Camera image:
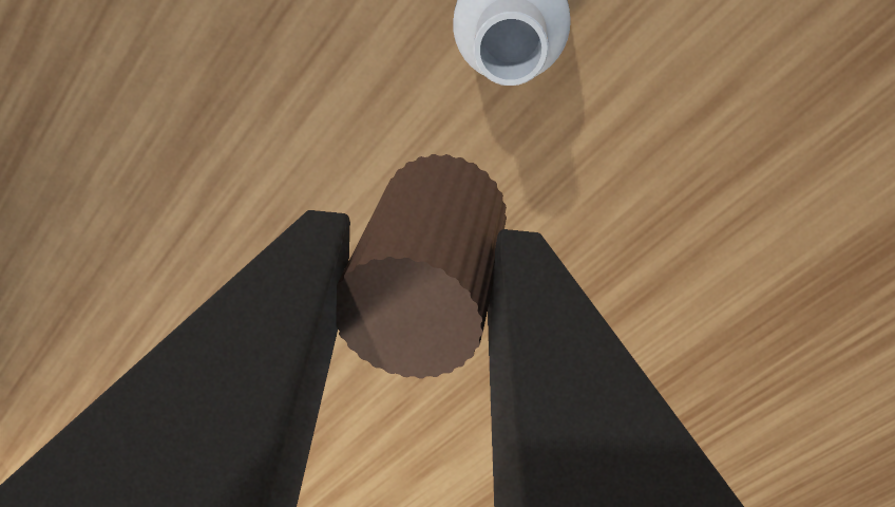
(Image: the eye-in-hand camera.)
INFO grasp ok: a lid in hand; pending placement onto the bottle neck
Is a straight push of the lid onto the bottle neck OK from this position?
No. Tilt the lid's tail end 5.3 degrees to the right, pivoting on its leading end. Move the lid 9 mm to the right and 15 mm toward the viewer. Then push it straight on.
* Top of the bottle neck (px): [510, 50]
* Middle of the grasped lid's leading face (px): [444, 210]
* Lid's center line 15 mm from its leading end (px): [426, 261]
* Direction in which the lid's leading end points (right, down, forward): [0.17, -0.56, 0.81]
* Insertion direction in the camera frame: [0.08, -0.55, 0.83]
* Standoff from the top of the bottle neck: 39 mm
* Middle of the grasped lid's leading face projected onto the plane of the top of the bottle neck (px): [460, 117]
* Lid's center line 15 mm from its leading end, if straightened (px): [436, 261]
